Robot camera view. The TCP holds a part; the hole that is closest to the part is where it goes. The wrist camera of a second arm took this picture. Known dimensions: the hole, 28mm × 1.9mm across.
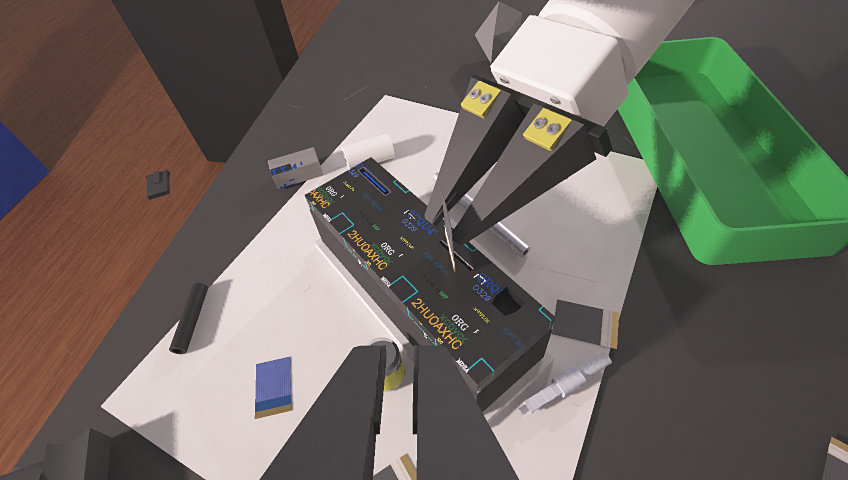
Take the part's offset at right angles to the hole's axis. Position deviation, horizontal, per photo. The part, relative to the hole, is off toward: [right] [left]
Left

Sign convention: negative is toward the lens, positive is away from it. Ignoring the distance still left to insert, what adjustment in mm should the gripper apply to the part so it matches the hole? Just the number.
2.9

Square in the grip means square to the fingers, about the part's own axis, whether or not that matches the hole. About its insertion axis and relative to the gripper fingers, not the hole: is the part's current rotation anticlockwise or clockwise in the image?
clockwise

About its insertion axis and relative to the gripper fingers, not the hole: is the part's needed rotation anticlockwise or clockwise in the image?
anticlockwise

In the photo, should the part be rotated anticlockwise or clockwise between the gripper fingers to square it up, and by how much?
It should be rotated 31° anticlockwise between the fingers.

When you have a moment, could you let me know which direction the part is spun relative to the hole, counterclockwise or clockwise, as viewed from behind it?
Clockwise

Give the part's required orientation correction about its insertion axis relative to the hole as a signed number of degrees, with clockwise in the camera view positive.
-30°
